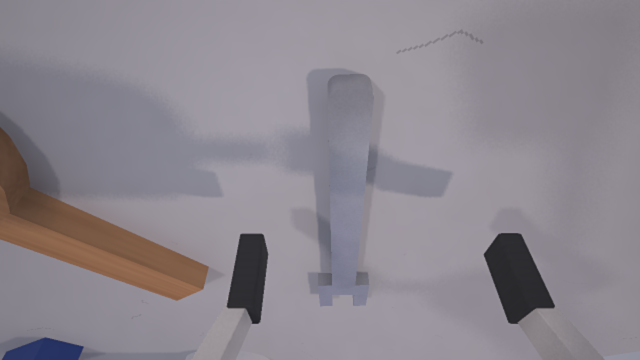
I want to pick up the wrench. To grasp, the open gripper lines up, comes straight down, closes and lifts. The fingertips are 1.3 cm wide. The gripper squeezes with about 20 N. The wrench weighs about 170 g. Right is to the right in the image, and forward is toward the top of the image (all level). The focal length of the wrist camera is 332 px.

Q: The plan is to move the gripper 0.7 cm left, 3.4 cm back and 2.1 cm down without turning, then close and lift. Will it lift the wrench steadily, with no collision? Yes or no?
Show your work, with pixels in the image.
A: Open fingertips: (265, 242) and (435, 242)
Their height above the table: 0.4 cm
Way in: clear.
The fingers overlap it by 0.4 cm from their tips.
Width at the pads: 1.3 cm
Once gripped, the pads press on it head-on.
Weight: about 170 g
Center of mass: (344, 240), 0.1 cm horizontally from the middle of where it's gripped
The pads can hold that.
Answer: Yes

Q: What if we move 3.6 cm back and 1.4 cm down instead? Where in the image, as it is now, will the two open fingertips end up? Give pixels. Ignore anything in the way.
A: (278, 256) and (452, 256)

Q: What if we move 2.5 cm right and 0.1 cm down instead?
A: (331, 242) and (553, 242)

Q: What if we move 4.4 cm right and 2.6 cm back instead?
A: (371, 274) and (565, 274)

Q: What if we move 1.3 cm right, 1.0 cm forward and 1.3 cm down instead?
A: (300, 201) and (520, 200)

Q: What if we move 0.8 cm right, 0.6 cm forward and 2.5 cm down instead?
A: (289, 185) and (493, 185)
